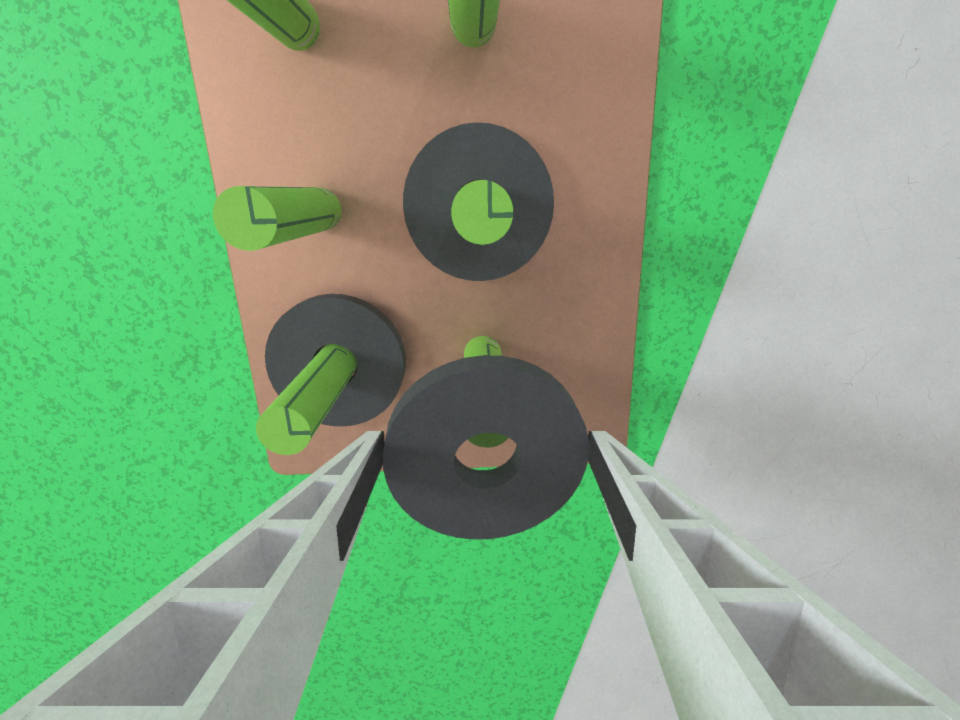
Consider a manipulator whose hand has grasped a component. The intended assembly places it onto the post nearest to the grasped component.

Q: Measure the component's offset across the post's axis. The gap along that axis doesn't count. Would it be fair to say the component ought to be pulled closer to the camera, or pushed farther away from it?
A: pulled
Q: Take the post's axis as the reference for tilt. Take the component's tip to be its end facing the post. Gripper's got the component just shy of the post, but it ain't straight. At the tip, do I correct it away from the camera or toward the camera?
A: Away
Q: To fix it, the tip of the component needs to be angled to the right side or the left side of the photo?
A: It needs to be angled to the right side.
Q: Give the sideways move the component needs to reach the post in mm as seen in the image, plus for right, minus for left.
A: +1.1 mm
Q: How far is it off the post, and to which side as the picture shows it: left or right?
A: 1.1 mm to the left
